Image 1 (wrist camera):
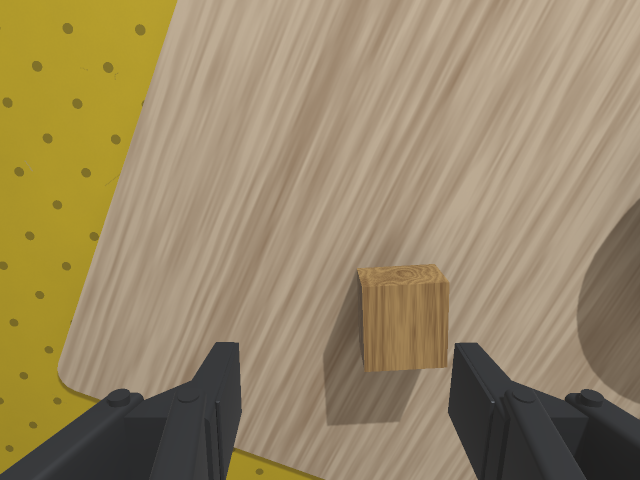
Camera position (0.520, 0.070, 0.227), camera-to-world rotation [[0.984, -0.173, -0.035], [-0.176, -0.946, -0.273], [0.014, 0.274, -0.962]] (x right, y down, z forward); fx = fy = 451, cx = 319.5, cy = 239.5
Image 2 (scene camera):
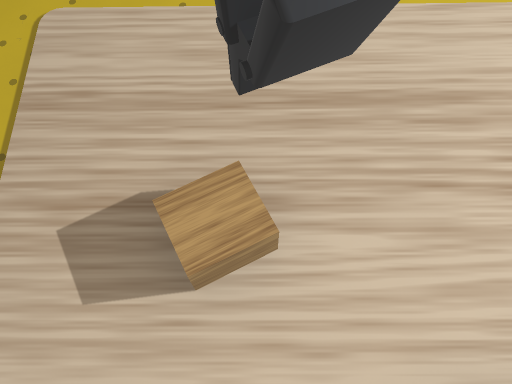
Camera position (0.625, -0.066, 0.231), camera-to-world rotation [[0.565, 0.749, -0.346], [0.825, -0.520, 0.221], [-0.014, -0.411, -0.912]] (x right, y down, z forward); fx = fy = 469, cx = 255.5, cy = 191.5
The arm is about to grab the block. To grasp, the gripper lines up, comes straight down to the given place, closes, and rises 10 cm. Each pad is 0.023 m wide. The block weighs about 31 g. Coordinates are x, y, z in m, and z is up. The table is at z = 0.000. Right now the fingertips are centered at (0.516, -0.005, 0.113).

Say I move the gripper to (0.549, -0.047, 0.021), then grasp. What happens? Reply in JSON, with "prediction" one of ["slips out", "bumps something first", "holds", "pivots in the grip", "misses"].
{"prediction": "holds"}
